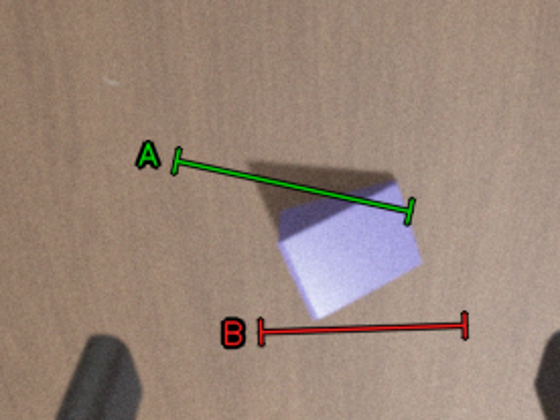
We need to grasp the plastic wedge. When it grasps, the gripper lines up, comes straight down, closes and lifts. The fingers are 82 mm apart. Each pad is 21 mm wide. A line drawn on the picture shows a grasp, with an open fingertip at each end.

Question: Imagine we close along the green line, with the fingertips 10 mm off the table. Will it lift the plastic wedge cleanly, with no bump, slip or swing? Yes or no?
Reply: No
